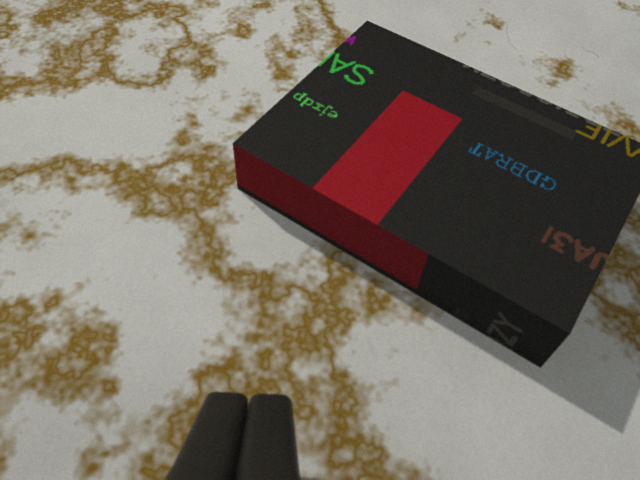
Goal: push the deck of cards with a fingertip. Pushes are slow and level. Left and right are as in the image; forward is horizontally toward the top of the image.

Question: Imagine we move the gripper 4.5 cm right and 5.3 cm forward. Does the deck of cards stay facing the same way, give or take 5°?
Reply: No.

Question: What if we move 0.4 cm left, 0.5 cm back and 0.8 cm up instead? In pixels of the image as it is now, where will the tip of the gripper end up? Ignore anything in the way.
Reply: (219, 431)

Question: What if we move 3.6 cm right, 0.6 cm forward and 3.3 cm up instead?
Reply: (474, 311)
